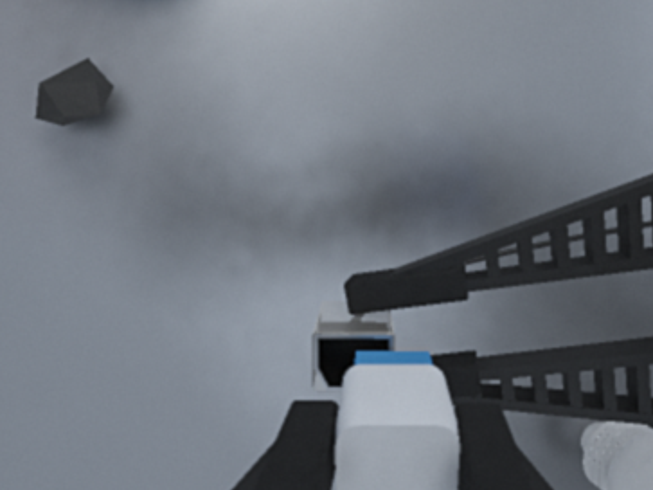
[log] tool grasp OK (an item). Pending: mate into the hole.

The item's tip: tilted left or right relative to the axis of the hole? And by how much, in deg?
right, 2 degrees
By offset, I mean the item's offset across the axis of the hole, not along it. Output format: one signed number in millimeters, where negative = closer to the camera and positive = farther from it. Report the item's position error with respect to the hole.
2.1
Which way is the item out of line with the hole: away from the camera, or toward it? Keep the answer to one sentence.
It is out of line away from the camera.
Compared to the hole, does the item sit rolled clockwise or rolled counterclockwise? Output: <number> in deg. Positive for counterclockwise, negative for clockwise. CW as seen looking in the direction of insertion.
1
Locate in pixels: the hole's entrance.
(353, 363)
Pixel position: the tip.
(392, 375)
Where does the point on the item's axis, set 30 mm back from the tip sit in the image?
(396, 441)
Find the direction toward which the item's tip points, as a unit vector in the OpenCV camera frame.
[-0.04, -0.29, 0.96]
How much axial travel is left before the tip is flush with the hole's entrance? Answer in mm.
3.9 mm
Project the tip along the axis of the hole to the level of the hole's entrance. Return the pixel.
(391, 369)
